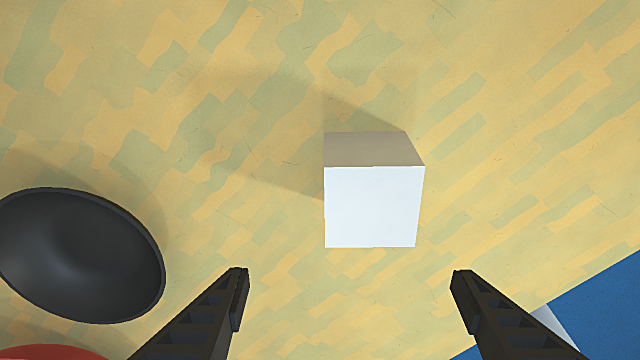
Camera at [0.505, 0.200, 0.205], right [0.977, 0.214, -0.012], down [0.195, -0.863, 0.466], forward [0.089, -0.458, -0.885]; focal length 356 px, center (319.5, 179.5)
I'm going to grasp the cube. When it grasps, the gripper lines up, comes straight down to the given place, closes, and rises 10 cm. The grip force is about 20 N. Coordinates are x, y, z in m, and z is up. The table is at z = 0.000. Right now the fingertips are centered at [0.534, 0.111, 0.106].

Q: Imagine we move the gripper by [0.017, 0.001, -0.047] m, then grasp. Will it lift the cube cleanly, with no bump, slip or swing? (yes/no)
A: no

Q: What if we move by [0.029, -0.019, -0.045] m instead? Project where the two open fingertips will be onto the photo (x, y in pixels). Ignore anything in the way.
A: [317, 252] and [462, 253]

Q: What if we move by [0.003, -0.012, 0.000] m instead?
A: [252, 301] and [445, 303]

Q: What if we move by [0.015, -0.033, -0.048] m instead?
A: [286, 264] and [426, 265]

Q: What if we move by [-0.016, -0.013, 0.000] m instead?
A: [203, 294] and [398, 296]

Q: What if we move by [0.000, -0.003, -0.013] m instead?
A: [254, 259] and [437, 260]
